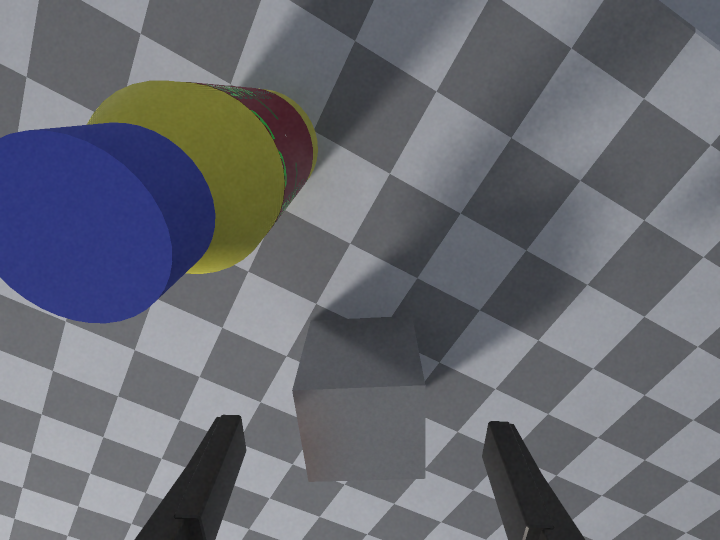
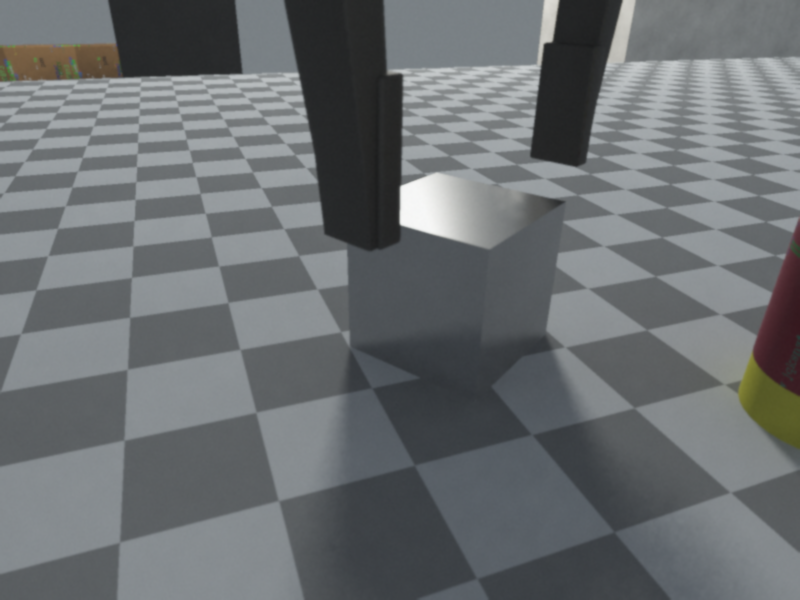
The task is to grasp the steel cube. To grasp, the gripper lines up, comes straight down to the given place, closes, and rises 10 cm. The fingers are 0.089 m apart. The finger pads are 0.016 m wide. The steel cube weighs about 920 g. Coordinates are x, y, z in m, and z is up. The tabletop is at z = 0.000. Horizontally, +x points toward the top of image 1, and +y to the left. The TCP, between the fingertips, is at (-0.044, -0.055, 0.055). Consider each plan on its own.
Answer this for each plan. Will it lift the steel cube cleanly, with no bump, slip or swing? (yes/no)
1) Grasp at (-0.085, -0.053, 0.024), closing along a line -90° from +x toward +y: no
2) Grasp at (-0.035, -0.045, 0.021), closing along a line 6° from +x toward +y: yes
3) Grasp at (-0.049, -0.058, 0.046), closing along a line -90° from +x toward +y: yes
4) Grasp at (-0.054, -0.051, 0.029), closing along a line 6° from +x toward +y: yes
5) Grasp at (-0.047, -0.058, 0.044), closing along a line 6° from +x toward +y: yes
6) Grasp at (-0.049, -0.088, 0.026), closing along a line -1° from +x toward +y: no
